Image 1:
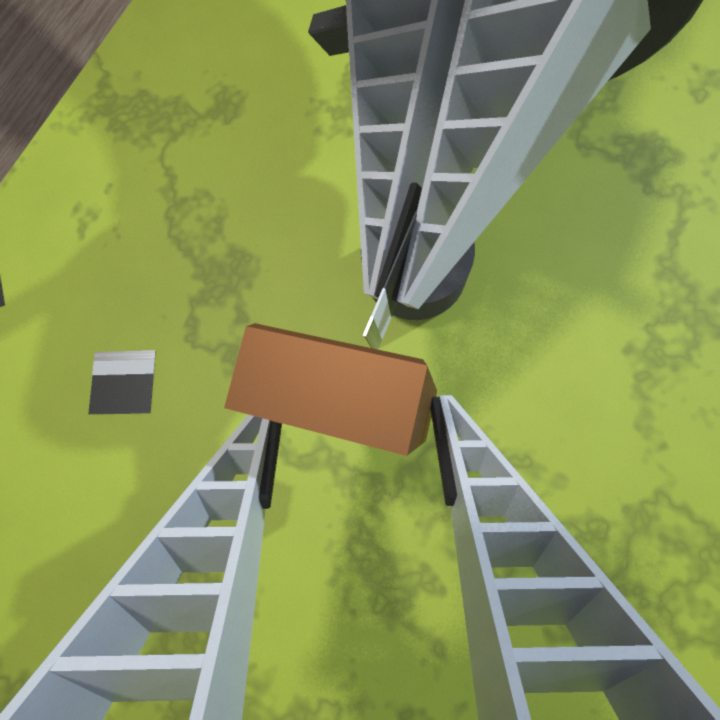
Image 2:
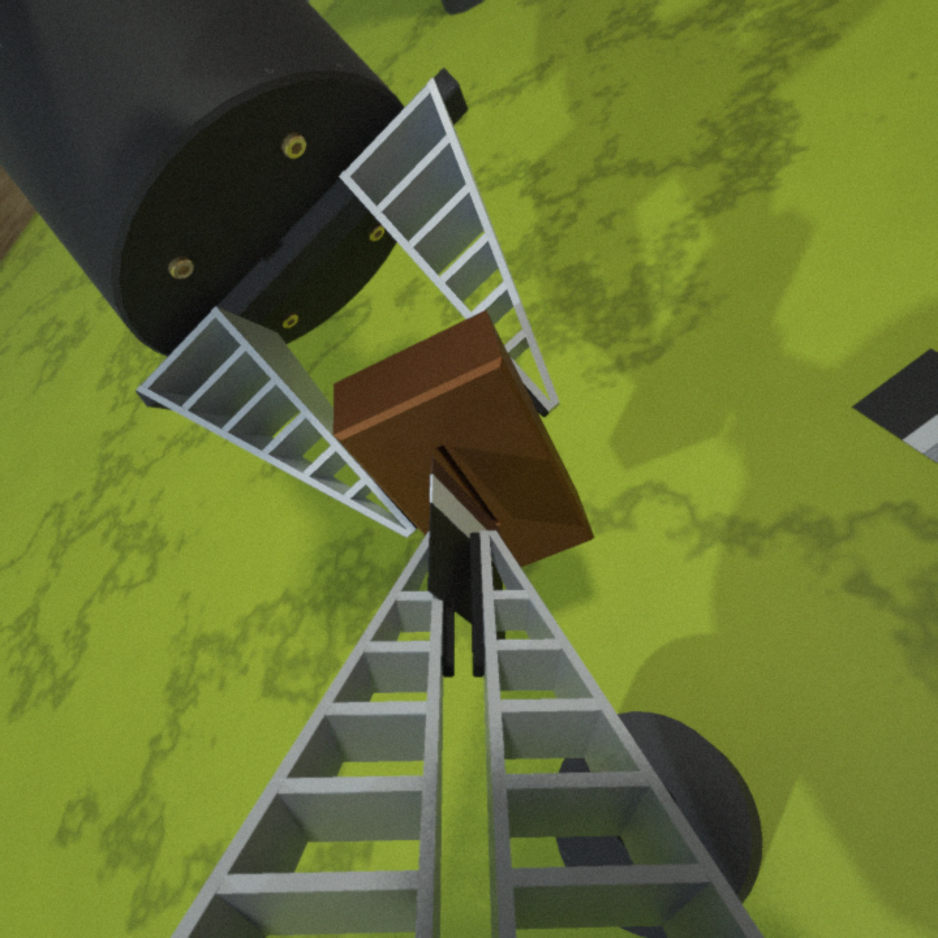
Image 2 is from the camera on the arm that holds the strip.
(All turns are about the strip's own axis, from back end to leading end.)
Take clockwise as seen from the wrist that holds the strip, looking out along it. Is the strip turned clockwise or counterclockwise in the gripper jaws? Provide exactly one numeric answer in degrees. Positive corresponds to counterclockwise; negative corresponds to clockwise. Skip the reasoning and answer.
29.1
